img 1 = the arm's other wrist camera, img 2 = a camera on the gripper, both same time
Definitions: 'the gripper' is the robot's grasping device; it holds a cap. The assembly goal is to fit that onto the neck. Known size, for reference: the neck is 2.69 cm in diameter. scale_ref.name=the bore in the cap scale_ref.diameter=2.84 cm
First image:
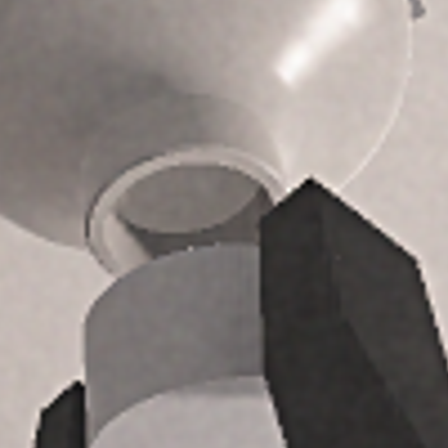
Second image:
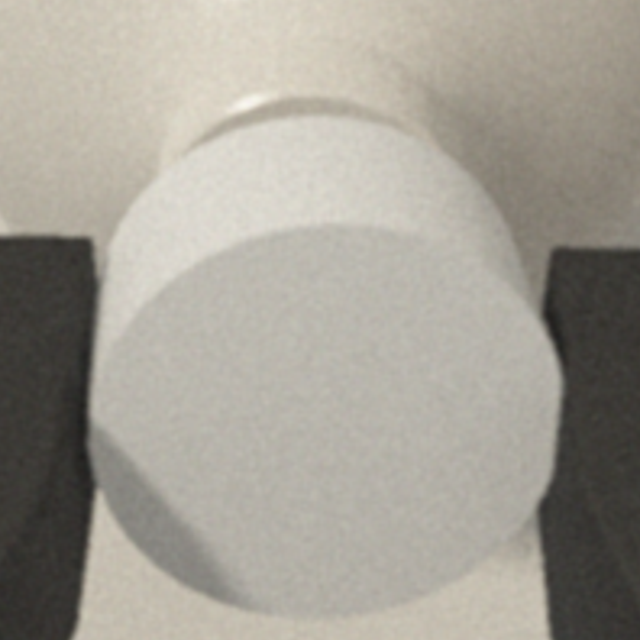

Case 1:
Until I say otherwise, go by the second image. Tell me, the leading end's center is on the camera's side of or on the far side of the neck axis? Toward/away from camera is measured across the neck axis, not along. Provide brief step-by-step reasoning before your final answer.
The second image: leading end at [310, 312], neck at [310, 236]
The first image: leading end at [218, 326], neck at [190, 227]
Let g be the gap along the axis, d the offset away from the second image's camera, and s the offset to the right in the second image
s ≈ 0.2 mm
In the second image it looks 5.8 mm out along the axis: 0.51 g + 0.86 d = 5.8
In the first image it looks 12.3 mm out along the axis: 0.71 g - 0.52 d + 0.47 s = 12.3
Solving: g = 15.4 mm, d = -2.4 mm
Final answer: Camera's side
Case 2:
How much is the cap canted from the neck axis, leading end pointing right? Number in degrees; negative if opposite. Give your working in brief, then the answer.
Leading end at [310, 312]
10 mm back along its center line: [321, 382]
If it were straight, that would be at [308, 388]
The difference has a component of 12.5 px right
At about 13.92 px/mm, that's 12.5 / 13.92 = 0.9 mm
Its tail end leans asin(0.9 / 10) = 5° that way, so its leading end points left
Final answer: -5
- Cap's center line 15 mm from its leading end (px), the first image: [232, 436]
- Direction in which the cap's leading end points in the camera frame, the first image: [-0.11, -0.86, 0.49]
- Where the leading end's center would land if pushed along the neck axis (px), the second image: [313, 212]
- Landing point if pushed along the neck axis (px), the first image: [203, 235]
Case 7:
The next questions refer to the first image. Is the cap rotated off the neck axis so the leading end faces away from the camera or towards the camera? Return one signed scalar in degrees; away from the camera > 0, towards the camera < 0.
-6
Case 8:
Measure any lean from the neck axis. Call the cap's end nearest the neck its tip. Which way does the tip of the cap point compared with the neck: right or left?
Right
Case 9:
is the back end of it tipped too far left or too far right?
left
